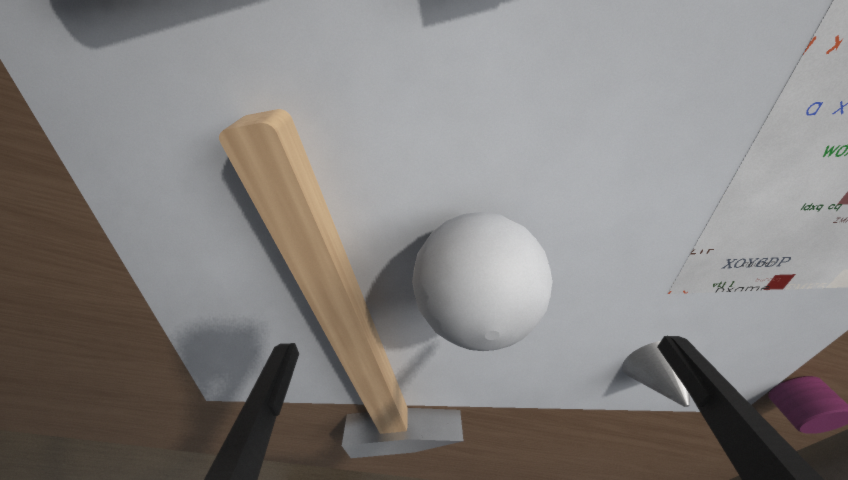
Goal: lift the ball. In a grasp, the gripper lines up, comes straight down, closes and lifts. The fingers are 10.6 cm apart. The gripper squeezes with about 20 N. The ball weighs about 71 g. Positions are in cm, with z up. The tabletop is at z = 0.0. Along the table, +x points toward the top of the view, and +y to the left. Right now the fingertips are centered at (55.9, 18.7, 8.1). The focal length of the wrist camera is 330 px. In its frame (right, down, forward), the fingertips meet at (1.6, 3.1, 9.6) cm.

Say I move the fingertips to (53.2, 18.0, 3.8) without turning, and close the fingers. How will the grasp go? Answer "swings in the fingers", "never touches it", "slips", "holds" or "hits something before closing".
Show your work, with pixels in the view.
Open fingertips: (353, 301) and (591, 296)
Their height above the table: 3.8 cm
Way in: clear.
The fingers overlap it by 2.3 cm from their tips.
Width at the pads: 5.8 cm
Once gripped, the pads press on it about 15° from head-on.
Weight: about 71 g
Center of mass: (479, 279), 0.5 cm horizontally from the middle of where it's gripped
The pads can hold that.
Answer: holds

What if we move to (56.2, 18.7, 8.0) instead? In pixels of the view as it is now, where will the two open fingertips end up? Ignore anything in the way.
(295, 338) and (663, 331)

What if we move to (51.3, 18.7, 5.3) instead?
(339, 357) and (579, 353)
